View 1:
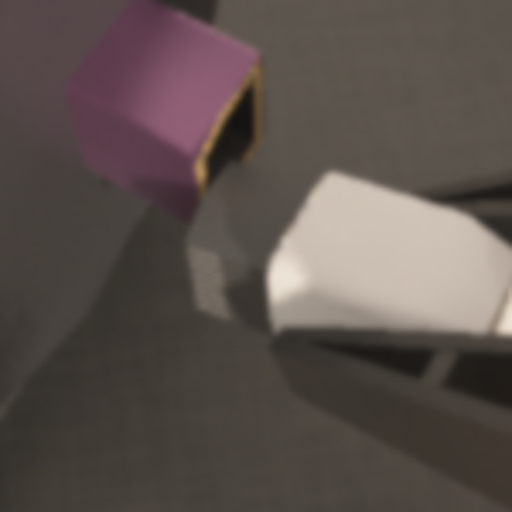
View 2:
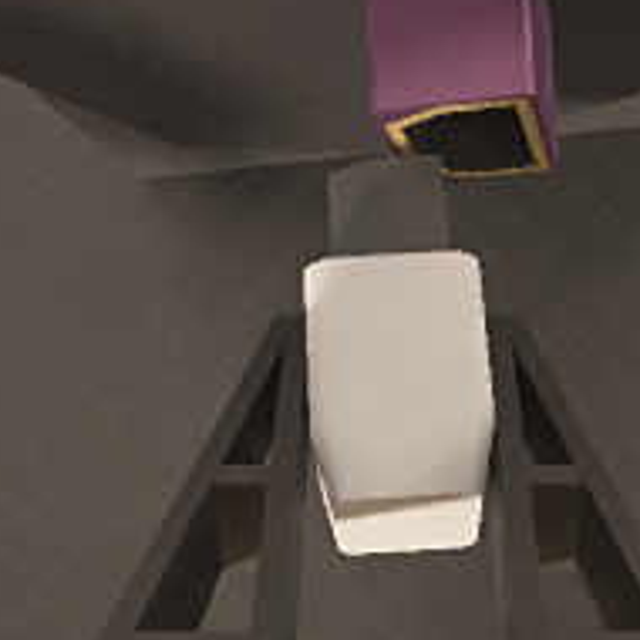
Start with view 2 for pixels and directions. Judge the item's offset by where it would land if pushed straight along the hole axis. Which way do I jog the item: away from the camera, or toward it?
toward
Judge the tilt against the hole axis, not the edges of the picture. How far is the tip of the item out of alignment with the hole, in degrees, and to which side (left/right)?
2.8 degrees, left
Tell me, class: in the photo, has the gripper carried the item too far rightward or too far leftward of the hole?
It has carried it too far leftward.
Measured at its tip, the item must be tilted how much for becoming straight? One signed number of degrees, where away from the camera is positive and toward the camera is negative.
-12.3°
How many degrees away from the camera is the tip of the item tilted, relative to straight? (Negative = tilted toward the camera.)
12.3°
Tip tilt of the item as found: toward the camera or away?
As found, the tip is tilted 12.3° away from the camera.
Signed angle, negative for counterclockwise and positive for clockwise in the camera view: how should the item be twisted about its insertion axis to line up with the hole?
-13.0°
